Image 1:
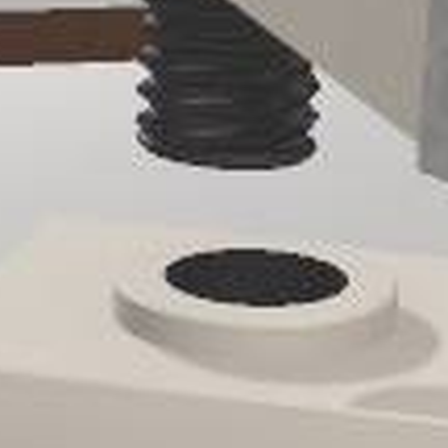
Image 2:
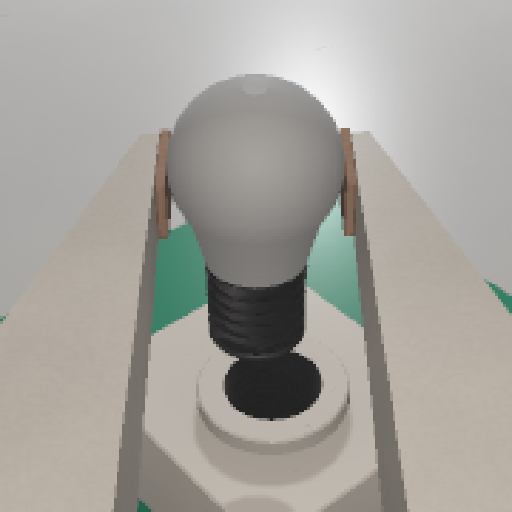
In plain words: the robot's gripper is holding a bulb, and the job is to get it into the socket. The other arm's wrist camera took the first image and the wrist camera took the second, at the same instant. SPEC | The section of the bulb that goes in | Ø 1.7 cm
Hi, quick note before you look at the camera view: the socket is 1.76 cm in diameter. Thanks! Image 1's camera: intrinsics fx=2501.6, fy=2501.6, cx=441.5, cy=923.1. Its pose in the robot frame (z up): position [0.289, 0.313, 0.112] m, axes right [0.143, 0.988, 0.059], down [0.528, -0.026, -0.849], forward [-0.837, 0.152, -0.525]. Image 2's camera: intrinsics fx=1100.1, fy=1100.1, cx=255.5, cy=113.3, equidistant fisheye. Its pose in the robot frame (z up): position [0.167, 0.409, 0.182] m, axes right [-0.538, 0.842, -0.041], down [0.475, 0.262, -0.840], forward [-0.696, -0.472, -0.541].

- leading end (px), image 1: [226, 148]
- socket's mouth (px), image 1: [256, 276]
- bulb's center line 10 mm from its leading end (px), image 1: [230, 36]
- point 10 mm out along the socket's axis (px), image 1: [258, 170]
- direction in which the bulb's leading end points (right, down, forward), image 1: [-0.08, 0.86, 0.50]
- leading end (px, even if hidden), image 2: [256, 328]
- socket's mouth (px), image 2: [272, 383]
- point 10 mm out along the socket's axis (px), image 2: [270, 343]
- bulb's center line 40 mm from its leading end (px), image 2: [255, 134]
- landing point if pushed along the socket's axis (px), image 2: [259, 376]
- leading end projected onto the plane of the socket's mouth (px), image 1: [224, 275]
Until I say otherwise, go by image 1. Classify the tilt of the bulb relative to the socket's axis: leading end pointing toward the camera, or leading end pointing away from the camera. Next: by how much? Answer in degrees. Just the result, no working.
toward, 1 degree
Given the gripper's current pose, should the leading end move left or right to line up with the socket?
right
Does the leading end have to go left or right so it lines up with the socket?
right
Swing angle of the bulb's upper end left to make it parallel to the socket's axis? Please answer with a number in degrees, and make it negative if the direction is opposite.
2
